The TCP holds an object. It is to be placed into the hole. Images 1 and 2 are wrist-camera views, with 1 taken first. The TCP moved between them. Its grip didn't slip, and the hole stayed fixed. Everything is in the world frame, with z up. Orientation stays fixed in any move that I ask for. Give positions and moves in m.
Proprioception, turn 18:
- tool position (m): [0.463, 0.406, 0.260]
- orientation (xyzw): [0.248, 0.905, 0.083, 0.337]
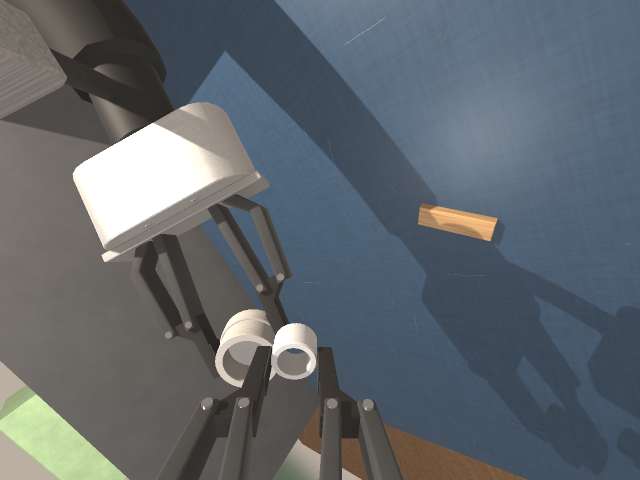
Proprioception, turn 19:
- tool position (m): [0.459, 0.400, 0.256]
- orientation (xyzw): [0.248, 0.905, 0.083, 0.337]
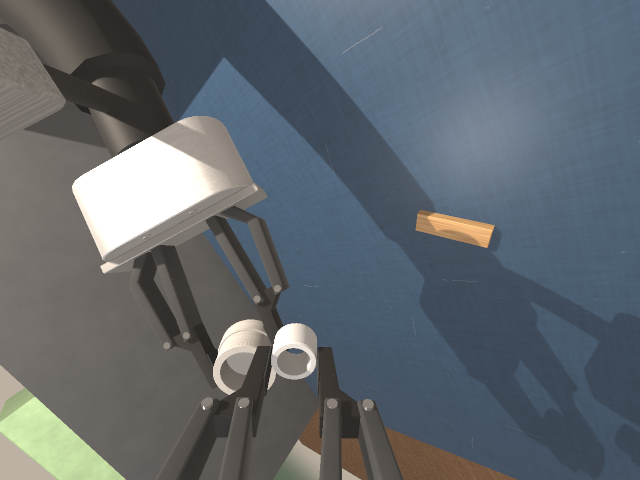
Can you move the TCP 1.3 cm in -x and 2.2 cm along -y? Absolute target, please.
[0.446, 0.378, 0.256]

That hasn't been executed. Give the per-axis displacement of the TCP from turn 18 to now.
[-0.004, -0.006, -0.004]
